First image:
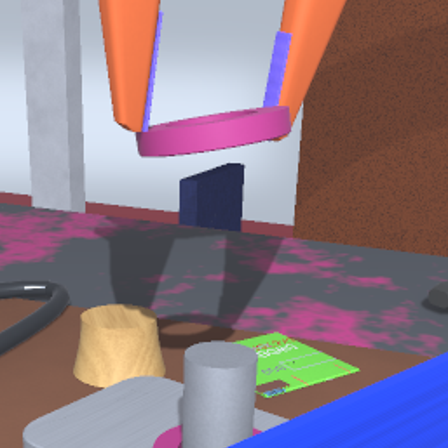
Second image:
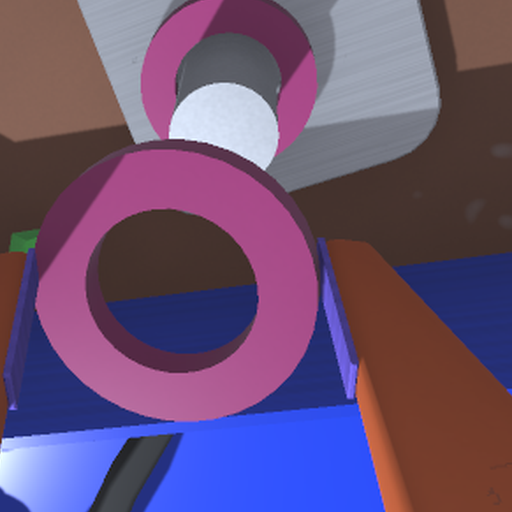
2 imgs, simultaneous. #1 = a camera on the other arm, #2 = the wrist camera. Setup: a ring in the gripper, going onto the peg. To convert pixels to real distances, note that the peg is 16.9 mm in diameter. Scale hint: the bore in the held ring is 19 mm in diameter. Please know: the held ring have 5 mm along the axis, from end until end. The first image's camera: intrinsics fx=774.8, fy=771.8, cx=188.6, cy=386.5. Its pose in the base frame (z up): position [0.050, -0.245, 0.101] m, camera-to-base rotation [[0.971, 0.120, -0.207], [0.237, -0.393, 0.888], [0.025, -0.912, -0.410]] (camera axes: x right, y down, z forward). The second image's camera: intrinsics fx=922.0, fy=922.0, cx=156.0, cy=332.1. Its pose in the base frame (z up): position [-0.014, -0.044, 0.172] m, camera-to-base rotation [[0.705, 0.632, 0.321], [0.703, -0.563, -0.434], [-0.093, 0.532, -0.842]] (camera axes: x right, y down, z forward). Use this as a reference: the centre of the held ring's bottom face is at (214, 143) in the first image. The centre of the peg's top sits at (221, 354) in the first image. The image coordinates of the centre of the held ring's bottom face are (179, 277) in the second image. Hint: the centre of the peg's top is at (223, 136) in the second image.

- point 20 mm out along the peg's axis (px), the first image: (224, 270)
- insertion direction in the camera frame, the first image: [-0.03, 0.91, 0.41]
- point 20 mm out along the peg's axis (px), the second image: (218, 188)
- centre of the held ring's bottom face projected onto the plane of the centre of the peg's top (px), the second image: (201, 131)
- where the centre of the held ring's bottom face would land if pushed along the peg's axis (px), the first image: (206, 356)

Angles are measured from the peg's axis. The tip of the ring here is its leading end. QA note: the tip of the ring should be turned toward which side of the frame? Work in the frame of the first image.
Left

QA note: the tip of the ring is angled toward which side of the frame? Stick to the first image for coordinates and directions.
Right

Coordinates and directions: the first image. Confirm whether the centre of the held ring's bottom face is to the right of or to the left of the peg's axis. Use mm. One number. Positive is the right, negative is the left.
-3.3

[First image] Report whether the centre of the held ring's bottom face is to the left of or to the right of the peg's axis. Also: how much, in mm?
left, 3.3 mm

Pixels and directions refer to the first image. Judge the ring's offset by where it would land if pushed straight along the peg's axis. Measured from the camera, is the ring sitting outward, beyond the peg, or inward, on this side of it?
Inward

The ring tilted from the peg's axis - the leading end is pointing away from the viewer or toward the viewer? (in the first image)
toward

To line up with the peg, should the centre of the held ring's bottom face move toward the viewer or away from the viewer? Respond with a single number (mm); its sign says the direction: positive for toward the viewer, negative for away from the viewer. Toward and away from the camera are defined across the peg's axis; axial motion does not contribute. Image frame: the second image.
-0.4

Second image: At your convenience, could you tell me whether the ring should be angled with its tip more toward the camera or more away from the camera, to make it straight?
Toward

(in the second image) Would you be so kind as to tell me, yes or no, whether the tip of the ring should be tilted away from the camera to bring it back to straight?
No
